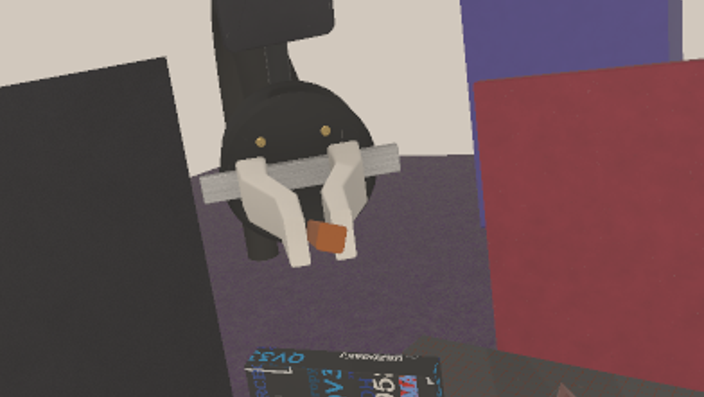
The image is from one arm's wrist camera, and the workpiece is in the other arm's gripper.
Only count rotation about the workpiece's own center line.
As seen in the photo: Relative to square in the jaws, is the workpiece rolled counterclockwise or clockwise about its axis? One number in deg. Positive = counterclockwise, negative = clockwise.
-19
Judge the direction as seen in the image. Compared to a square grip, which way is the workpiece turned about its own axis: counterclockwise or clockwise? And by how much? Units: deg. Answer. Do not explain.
19° clockwise
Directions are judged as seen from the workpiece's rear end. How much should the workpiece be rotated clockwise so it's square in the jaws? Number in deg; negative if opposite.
+19
